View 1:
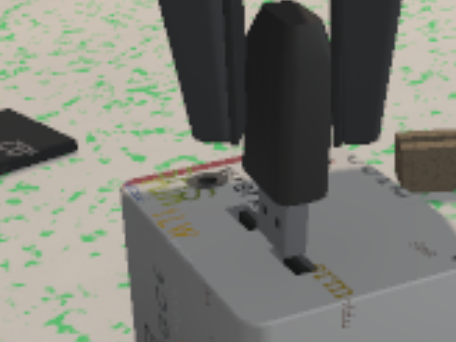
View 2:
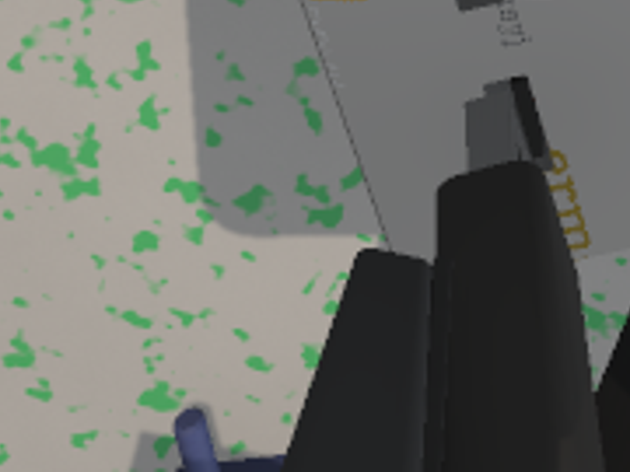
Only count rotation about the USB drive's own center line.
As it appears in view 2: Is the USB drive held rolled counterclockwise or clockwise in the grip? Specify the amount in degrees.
counterclockwise, 31 deg
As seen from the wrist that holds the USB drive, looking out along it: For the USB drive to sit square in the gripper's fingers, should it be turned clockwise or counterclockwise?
clockwise
